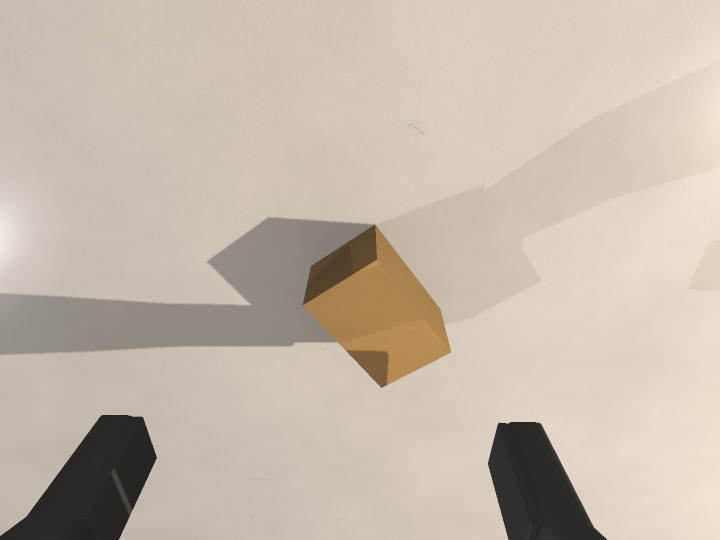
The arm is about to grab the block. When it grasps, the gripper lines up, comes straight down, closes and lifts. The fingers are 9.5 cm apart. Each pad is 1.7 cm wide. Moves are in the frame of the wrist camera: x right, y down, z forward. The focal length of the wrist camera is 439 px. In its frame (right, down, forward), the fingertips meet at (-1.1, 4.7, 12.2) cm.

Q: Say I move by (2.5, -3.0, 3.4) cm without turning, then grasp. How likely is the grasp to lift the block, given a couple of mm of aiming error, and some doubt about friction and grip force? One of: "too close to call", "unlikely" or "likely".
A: likely
